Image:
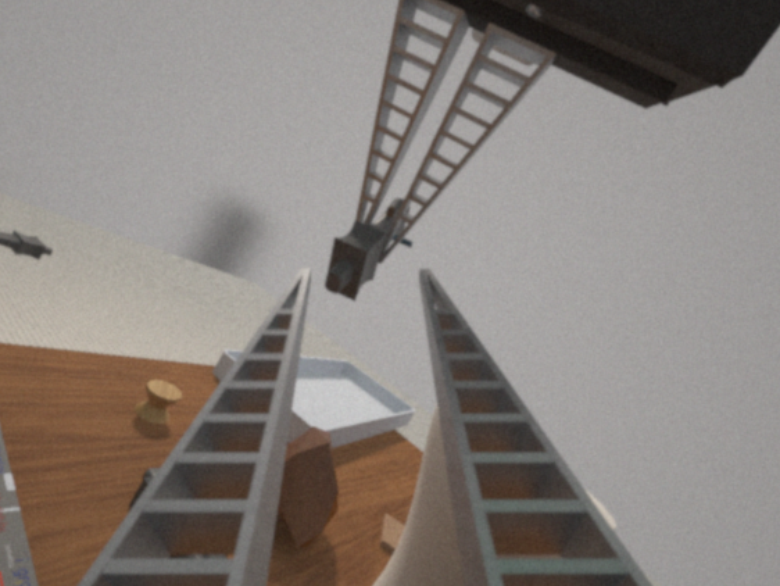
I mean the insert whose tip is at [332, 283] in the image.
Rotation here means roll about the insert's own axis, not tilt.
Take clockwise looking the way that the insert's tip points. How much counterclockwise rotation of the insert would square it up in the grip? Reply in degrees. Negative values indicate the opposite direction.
7
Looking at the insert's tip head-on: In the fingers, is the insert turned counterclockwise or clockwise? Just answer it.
counterclockwise
